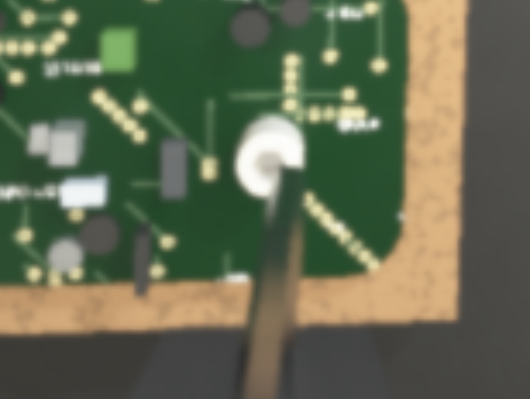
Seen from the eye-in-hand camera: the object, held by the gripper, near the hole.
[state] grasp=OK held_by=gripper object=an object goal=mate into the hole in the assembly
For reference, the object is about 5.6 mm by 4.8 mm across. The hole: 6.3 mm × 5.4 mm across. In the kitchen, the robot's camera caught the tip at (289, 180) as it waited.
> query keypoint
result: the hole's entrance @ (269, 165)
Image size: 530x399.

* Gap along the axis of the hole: 12.5 mm
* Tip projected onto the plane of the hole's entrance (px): (291, 149)
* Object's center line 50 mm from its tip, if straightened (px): (275, 375)

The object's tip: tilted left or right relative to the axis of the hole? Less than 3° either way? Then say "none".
none

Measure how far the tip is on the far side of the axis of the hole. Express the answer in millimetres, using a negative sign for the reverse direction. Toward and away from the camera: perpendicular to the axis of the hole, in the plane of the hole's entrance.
-3.0

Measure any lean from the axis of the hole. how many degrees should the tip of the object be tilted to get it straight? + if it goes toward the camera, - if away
+7°

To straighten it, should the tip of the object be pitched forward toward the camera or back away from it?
The tip should be pitched forward toward the camera.
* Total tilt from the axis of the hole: 7°
